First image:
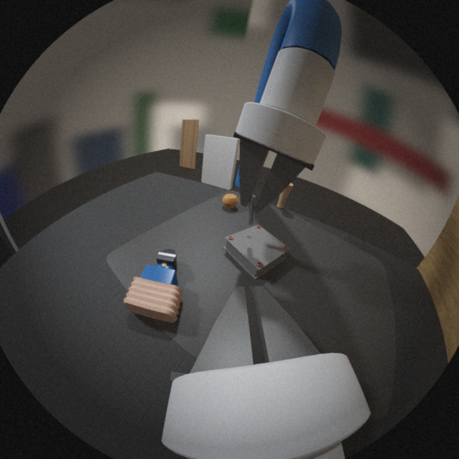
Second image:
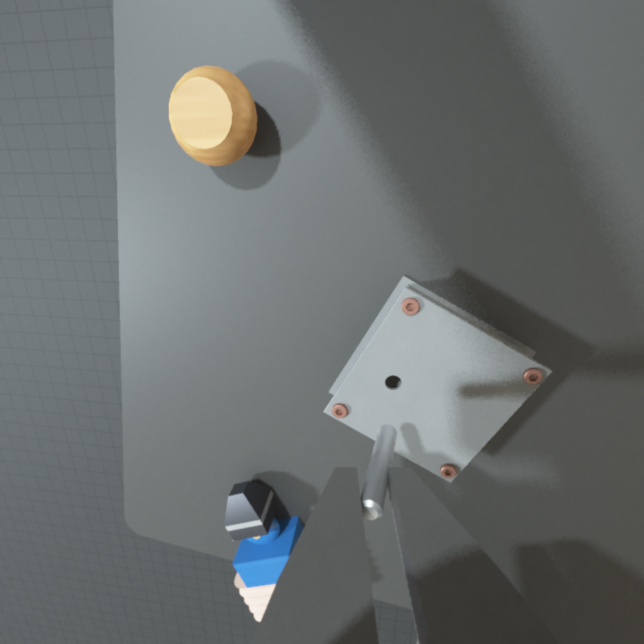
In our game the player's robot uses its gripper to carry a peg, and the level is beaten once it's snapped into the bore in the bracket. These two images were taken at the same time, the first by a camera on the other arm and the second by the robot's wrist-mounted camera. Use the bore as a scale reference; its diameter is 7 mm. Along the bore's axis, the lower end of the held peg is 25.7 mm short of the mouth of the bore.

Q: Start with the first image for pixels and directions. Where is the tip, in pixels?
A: x=250, y=224
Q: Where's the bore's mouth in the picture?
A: x=249, y=237
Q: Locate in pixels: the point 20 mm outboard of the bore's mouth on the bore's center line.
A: x=252, y=226
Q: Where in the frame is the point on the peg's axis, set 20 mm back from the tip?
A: x=251, y=210
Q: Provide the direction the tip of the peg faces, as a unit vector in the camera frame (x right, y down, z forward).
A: [-0.01, 0.84, 0.55]
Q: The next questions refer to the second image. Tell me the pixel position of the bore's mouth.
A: x=393, y=382
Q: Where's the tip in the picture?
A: x=388, y=430
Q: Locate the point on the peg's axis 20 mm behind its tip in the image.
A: x=379, y=467
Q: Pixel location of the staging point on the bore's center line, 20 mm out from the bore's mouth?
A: x=394, y=408
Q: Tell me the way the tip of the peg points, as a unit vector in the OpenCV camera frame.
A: [0.28, -0.33, 0.90]
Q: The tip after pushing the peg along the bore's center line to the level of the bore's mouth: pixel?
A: x=387, y=394
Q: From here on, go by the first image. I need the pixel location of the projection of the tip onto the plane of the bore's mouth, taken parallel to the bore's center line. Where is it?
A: x=246, y=239
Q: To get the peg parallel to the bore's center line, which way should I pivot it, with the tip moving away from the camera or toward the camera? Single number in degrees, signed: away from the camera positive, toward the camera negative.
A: 1
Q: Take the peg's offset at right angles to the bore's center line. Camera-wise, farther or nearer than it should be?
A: Nearer
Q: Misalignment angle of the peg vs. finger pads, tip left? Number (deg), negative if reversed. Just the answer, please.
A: -17
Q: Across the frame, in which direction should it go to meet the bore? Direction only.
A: right
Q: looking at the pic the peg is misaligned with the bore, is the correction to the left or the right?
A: to the right
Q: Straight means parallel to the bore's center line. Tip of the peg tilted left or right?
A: Right
